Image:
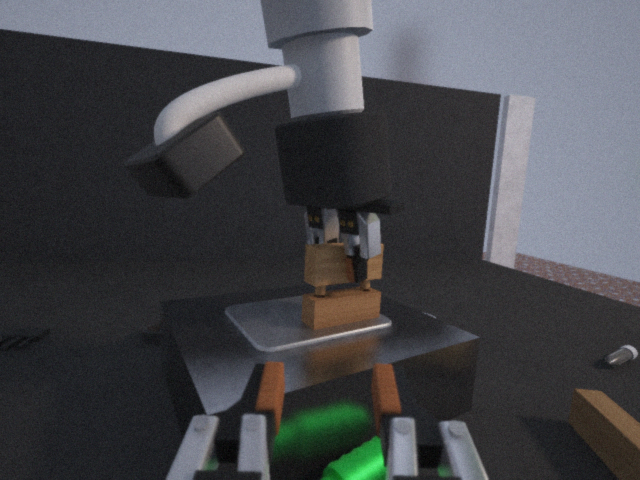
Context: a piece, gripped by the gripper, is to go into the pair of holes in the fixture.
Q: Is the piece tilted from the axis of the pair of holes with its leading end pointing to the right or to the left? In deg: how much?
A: 0°
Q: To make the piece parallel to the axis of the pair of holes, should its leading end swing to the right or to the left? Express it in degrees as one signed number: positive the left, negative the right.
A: 0
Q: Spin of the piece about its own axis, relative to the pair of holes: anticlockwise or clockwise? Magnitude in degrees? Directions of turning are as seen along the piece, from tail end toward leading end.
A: 0°
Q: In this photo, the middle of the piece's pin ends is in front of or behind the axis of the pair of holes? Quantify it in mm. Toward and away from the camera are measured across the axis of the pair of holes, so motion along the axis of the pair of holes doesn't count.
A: Can't tell exactly from this view: somewhere between 6.0 mm in front and 6.0 mm behind. A closer look or another angle would help.
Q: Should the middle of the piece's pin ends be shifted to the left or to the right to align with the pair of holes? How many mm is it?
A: Left, 0.3 mm
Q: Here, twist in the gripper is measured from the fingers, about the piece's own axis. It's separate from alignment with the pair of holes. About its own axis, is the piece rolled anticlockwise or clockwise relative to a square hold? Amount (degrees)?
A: Clockwise, 10°
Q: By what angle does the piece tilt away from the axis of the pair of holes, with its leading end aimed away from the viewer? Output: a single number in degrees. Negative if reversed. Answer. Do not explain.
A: 0
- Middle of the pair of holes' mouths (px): (342, 292)
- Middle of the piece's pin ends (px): (343, 291)
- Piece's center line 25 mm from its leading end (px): (345, 260)
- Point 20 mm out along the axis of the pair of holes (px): (344, 268)
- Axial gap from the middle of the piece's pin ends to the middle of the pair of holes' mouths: 1.5 mm
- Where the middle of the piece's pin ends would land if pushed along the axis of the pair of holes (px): (343, 292)
